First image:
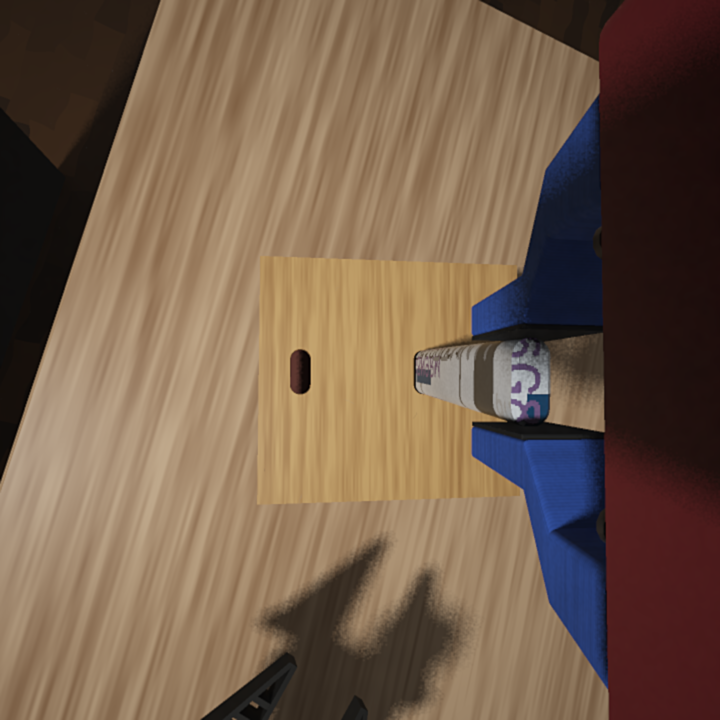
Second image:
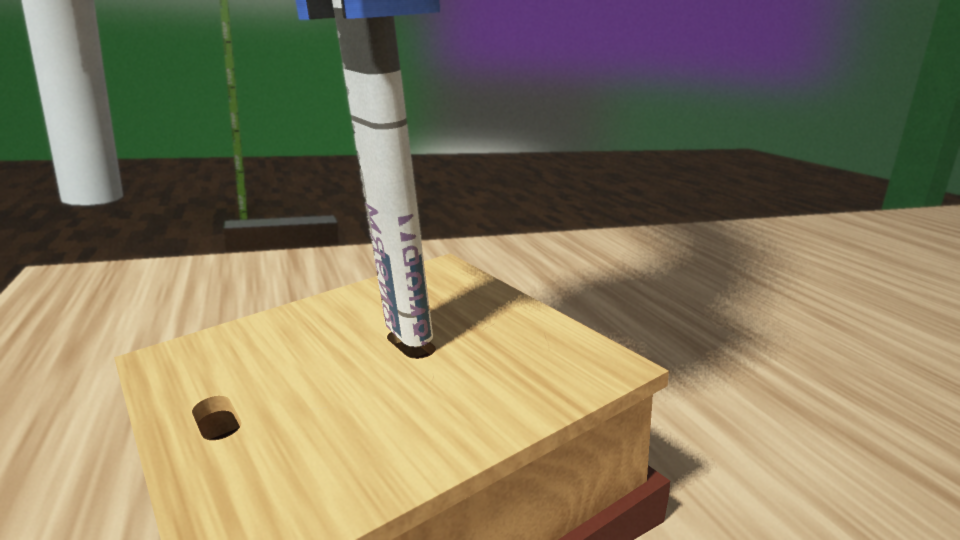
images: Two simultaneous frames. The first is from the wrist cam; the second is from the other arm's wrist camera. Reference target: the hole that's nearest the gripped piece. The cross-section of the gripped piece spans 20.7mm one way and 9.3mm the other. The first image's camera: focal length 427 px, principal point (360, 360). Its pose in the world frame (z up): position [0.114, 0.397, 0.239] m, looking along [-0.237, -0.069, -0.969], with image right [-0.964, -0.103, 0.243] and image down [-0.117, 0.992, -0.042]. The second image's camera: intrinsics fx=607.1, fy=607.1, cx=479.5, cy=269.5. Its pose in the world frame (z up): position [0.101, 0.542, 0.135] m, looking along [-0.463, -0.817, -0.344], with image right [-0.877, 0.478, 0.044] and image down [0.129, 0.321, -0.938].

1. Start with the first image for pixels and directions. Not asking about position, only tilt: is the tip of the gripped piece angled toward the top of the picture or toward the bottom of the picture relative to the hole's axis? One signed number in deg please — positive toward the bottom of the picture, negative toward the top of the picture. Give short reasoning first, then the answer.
Tip at (425, 371)
50 mm back along its center line: (458, 375)
If it were straight, that would be at (463, 369)
The difference has a component of 5.3 px toward the bottom of the picture
At about 2.84 px/mm, that's 5.3 / 2.84 = 1.9 mm
Its rear end leans asin(1.9 / 50) = 2° that way, so its tip points toward the top of the picture
Final answer: -2
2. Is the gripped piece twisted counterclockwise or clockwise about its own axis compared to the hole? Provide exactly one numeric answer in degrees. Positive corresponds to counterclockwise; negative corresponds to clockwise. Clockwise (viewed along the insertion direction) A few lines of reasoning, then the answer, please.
Across its tip, its midline runs from (424, 391) to (425, 352)
Matched to the hole, that would run from (425, 391) to (425, 352)
So it's rolled about 1° clockwise
Final answer: -1
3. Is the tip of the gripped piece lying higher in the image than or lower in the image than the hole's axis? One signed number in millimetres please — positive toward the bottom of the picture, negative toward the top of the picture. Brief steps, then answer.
Tip at (425, 371), hole at (423, 372)
Gap along the axis ≈ 3.6 mm
Pushed straight in, it lands at (423, 372)
Its miss has a component of 0.2 px toward the top of the picture
Scale that way ≈ 2.1 px/mm
Offset = 0.2 / 2.1 = 0.1 mm
Final answer: -0.1
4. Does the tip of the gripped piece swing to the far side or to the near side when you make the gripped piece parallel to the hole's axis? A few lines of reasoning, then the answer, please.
Tip at (425, 371)
50 mm back along its center line: (458, 375)
If it were straight, that would be at (463, 369)
The difference has a component of 5.7 px to the near side
At about 2.73 px/mm, that's 5.7 / 2.73 = 2.1 mm
Its rear end leans asin(2.1 / 50) = 2° that way, so its tip points to the far side
Final answer: Near side
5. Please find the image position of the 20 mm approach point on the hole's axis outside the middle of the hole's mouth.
(435, 371)
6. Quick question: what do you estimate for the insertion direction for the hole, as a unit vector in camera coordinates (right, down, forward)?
[-0.12, 0.04, 0.99]
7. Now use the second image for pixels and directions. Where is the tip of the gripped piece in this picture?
(409, 332)
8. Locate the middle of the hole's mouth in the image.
(410, 342)
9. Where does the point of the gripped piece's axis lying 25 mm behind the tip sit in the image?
(398, 259)
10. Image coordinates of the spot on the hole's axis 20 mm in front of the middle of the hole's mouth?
(403, 284)
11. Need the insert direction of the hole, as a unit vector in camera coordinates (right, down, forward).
[0.06, 0.91, 0.41]
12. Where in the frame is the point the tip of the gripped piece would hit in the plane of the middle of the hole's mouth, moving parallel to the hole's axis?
(410, 342)
